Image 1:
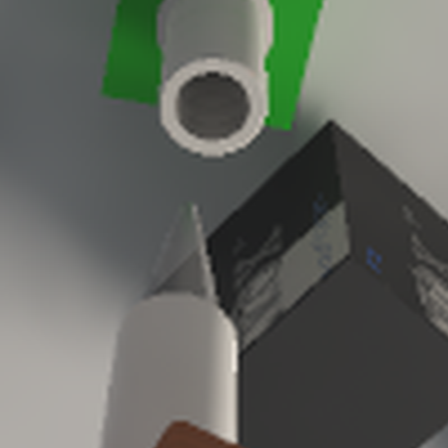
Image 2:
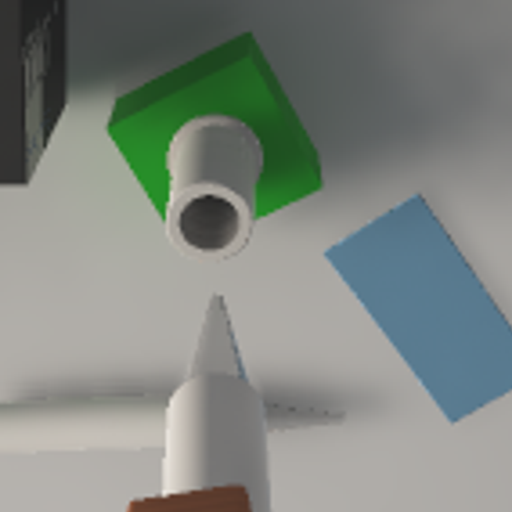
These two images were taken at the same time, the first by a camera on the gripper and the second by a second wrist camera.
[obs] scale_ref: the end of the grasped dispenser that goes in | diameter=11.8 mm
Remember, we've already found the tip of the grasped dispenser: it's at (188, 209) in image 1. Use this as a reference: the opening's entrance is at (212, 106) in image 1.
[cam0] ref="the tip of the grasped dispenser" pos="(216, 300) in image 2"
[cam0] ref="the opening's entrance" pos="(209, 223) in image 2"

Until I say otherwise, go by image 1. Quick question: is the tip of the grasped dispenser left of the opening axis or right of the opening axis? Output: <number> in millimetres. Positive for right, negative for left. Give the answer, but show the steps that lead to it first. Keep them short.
Tip at (188, 209), opening at (212, 106)
Gap along the axis ≈ 39.8 mm
Pushed straight in, it lands at (194, 103)
Its miss has a component of 18.1 px left
Scale that way ≈ 6.15 px/mm
Offset = 18.1 / 6.15 = 2.9 mm
Final answer: -2.9
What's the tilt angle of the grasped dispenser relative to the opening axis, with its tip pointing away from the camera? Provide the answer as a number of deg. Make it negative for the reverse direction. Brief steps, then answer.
Tip at (188, 209)
50 mm back along its center line: (171, 394)
If it were straight, that would be at (178, 402)
The difference has a component of 7.7 px toward the camera
At about 7.29 px/mm, that's 7.7 / 7.29 = 1.1 mm
Its tail end leans asin(1.1 / 50) = 1° that way, so its tip points away from the camera
Final answer: 1
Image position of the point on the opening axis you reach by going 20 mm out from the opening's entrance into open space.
(211, 156)
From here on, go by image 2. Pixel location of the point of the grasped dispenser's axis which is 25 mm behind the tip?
(216, 369)
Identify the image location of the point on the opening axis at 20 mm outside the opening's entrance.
(205, 262)
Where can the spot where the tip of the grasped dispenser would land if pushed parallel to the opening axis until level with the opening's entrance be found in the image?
(222, 216)
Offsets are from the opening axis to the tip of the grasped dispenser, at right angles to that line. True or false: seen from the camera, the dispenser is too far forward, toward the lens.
True
